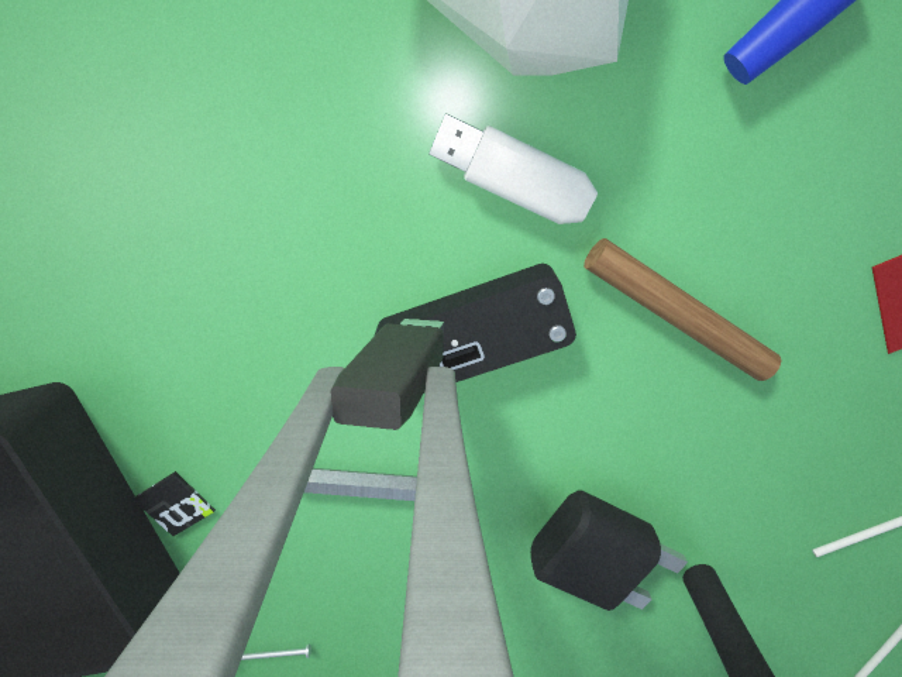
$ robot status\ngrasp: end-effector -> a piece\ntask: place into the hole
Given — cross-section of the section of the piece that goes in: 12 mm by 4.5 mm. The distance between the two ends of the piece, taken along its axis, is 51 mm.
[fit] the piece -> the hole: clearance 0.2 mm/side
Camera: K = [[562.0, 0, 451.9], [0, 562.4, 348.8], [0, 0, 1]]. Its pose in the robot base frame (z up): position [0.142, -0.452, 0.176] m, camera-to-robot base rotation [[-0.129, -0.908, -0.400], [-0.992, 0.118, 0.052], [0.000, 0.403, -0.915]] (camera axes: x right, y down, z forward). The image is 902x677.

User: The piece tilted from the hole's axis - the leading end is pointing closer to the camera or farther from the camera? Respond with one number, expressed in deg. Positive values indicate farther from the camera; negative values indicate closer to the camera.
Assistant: 1
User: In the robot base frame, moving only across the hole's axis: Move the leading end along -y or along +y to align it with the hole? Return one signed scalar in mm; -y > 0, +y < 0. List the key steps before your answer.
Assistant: Move right ≈ 11.3 mm, along [-0.17, -0.99, 0.00]
Move farther from the camera ≈ 12.9 mm, along [-0.99, 0.17, 0.00]
y: 11.3 × -0.99 + 12.9 × 0.17 = -9.0 mm
Answer: 9.0
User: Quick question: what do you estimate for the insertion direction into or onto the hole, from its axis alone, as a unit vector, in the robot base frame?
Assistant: [0.00, 0.00, -1.00]
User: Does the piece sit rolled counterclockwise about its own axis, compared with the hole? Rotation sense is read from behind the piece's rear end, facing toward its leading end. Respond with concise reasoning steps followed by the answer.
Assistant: Across its leading end, its midline runs from [404, 325] to [444, 328]
Matched to the hole, that would run from [405, 332] to [443, 321]
So it's rolled about 20° clockwise
Answer: no
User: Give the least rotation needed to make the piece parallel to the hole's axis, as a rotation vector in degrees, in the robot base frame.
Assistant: [11, -3, 0]
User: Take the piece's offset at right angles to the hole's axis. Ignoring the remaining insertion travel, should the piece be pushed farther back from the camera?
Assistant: Yes.
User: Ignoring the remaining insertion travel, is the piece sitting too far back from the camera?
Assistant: No.
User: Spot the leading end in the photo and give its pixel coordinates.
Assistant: [424, 327]
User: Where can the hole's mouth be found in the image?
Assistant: [460, 357]
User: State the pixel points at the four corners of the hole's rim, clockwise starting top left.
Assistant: [439, 356], [476, 344], [481, 357], [444, 369]
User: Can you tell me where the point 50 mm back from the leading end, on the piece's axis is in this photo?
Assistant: [366, 406]
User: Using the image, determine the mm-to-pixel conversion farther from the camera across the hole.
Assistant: 2.9
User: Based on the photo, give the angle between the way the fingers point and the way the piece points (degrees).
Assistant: 11°
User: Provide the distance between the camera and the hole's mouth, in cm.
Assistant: 17.7 cm
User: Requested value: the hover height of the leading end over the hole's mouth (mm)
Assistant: 8.3 mm
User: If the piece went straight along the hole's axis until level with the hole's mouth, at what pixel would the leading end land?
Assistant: [425, 317]
